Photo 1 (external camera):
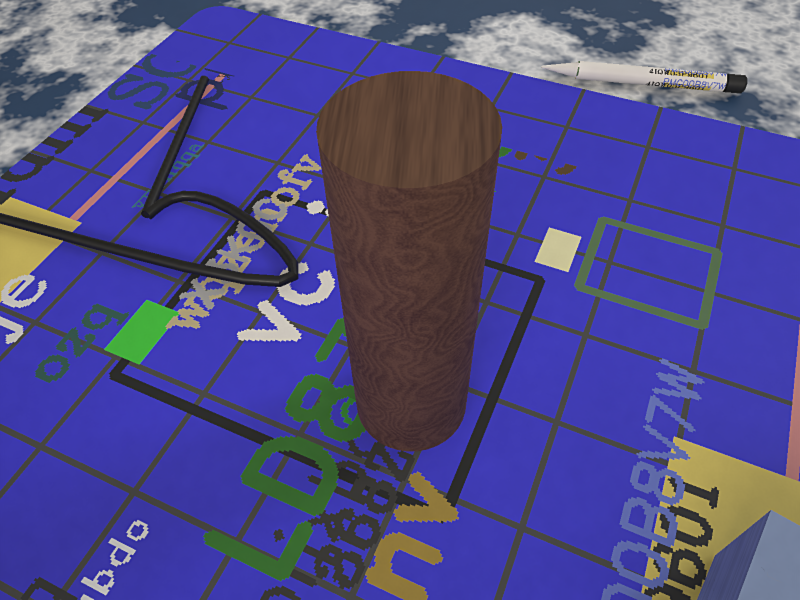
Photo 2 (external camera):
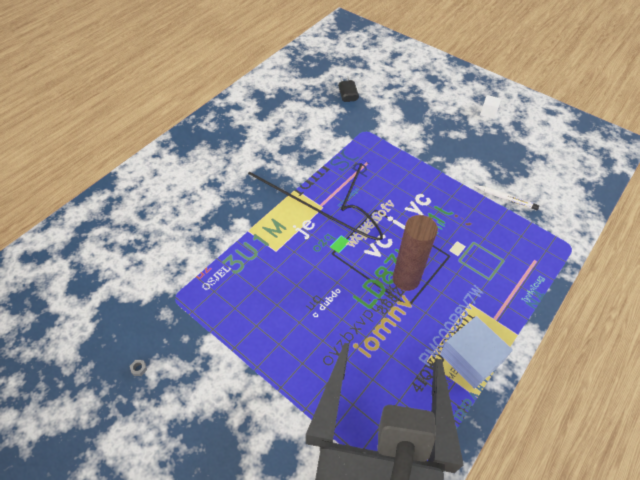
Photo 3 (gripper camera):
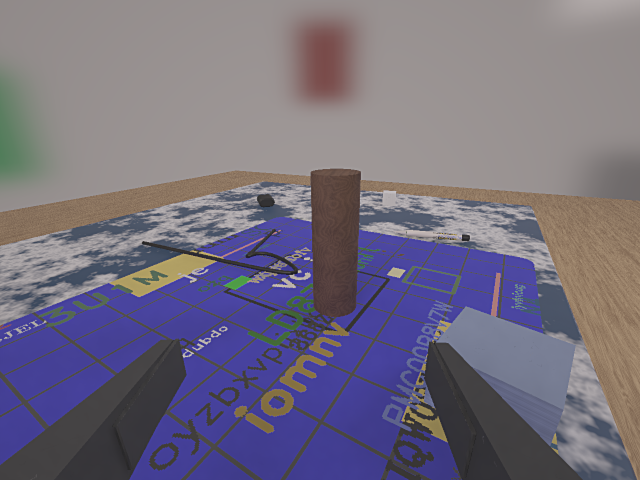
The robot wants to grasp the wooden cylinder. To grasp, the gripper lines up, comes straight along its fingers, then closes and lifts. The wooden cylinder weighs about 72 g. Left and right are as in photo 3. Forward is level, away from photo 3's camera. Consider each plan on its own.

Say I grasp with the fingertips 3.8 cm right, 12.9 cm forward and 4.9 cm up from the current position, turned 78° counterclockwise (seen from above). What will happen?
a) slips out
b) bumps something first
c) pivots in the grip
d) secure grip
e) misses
e

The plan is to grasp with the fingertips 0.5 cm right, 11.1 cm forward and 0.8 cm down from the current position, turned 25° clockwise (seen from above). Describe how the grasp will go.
The fingers miss it, and close on air.

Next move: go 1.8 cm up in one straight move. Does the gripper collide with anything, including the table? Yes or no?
No

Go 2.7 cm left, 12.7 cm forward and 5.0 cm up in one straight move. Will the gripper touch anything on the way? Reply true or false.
true

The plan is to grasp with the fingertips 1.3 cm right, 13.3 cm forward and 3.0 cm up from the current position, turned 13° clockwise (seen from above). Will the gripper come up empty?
No

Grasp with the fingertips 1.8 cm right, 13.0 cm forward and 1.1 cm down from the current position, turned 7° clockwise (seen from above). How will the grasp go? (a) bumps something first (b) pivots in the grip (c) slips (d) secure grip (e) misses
a
